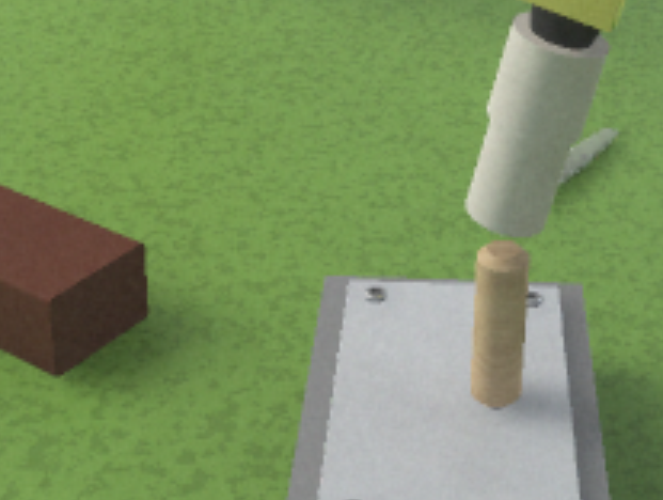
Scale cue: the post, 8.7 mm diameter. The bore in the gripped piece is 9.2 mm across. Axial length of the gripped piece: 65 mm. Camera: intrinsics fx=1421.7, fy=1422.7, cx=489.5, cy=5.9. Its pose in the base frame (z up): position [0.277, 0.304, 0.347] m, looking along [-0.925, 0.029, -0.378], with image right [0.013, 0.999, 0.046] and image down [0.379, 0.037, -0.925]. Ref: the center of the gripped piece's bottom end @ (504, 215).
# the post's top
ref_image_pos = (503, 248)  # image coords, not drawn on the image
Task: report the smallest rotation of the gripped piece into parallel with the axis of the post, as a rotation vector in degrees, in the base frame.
[12, 0, 0]

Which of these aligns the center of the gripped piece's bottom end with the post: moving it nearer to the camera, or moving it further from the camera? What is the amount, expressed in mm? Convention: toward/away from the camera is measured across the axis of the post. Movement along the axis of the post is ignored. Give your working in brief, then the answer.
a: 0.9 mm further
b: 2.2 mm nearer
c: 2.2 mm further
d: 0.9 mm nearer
Bottom at (504, 215), post at (503, 248)
Gap along the axis ≈ 5.0 mm
Pushed straight on, it lands at (503, 241)
Its miss has a component of 7.3 px further from the camera
Scale that way ≈ 3.25 px/mm
Offset = 7.3 / 3.25 = 2.2 mm
So: b

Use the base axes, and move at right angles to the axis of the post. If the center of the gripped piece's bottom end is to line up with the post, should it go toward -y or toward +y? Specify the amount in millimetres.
0.0 mm

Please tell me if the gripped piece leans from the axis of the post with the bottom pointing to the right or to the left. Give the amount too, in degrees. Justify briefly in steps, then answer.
Bottom at (504, 215)
30 mm back along its center line: (555, 53)
If it were straight, that would be at (514, 47)
The difference has a component of 41.3 px to the right
At about 6.43 px/mm, that's 41.3 / 6.43 = 6.4 mm
Its top leans asin(6.4 / 30) = 12° that way, so its bottom points to the left
So: Left, 12°

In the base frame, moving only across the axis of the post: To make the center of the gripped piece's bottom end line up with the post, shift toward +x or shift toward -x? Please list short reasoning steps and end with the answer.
Move to the right ≈ 0.1 mm, along [0.05, 1.00, 0.00]
Move further from the camera ≈ -2.3 mm, along [-1.00, 0.05, 0.00]
x: 0.1 × 0.05 + -2.3 × -1.0 = 2.3 mm
So: +x

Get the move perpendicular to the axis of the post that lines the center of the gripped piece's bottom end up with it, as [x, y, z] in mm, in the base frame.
[2.3, 0.0, 0.0]

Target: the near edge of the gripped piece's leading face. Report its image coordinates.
(503, 236)

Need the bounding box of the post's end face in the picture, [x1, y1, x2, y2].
[487, 239, 520, 257]

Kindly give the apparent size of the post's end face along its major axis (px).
34 px

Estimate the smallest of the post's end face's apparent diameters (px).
18 px

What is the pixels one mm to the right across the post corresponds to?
6.1

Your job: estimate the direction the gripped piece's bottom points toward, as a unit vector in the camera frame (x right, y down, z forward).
[-0.26, 0.89, 0.37]
